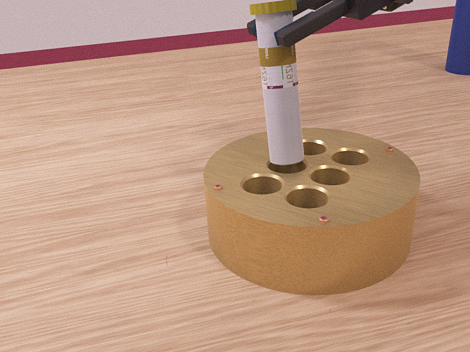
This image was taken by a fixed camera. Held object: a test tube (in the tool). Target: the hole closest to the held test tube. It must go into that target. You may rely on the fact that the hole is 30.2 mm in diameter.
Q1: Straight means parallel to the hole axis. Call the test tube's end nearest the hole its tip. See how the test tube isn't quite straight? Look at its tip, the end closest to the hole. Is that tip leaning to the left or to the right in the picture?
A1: Right
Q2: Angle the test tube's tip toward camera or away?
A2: away
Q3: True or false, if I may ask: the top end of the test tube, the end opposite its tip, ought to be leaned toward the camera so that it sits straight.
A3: True
